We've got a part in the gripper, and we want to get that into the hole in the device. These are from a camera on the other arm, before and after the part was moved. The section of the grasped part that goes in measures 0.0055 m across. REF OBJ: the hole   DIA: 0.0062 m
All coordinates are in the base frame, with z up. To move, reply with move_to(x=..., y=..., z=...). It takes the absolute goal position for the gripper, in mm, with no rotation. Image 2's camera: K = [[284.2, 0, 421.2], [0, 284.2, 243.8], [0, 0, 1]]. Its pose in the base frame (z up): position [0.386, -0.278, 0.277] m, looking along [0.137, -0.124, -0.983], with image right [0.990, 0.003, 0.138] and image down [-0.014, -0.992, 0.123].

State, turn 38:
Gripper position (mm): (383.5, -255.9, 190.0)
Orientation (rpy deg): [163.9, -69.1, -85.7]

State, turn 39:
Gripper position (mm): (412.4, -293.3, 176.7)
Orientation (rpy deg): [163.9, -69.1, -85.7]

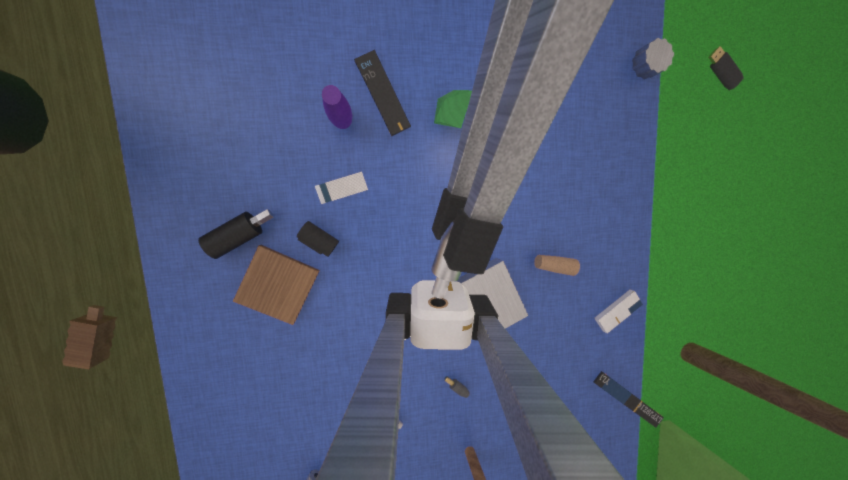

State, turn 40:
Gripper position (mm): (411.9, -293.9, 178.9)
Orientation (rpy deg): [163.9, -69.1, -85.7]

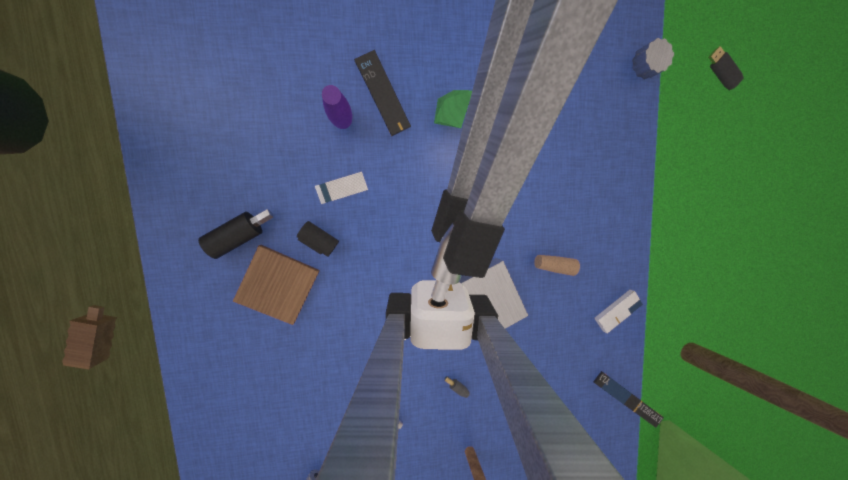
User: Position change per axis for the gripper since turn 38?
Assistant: (28.4, -38.0, -11.1)
